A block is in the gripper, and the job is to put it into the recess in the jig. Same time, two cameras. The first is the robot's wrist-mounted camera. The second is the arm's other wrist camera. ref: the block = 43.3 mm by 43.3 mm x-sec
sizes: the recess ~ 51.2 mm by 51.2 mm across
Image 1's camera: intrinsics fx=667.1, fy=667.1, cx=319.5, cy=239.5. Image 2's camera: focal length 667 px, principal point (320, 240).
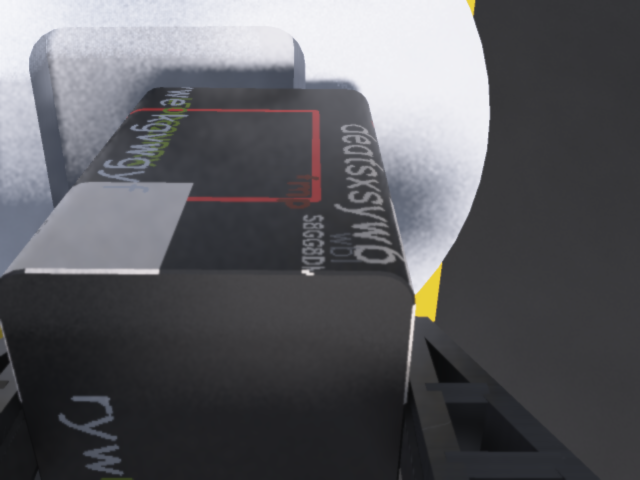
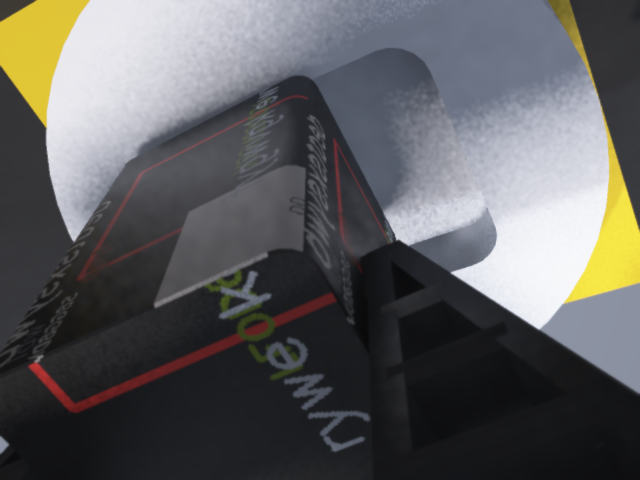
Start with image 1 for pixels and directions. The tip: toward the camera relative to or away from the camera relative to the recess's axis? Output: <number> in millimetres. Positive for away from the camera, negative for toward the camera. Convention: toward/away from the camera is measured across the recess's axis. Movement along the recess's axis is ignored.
7.2
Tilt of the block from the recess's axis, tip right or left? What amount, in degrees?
9 degrees right
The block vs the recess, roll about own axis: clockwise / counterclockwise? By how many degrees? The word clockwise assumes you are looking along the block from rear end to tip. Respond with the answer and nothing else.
1 degree counterclockwise
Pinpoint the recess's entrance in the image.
(179, 157)
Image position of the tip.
(258, 193)
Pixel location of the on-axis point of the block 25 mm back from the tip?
(247, 253)
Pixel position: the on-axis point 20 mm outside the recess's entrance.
(177, 198)
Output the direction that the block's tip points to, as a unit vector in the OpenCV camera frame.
[-0.01, -0.47, 0.88]
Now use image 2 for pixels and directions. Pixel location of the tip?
(263, 209)
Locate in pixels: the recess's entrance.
(347, 197)
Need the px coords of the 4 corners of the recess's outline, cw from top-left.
(181, 138), (414, 33), (507, 254), (296, 320)
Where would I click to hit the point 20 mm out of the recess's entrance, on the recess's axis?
(335, 250)
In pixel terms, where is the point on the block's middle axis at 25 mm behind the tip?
(253, 272)
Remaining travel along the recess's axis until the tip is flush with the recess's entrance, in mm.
5.0 mm
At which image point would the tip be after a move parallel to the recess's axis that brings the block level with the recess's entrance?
(268, 197)
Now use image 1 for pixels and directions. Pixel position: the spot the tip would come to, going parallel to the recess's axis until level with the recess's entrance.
(256, 183)
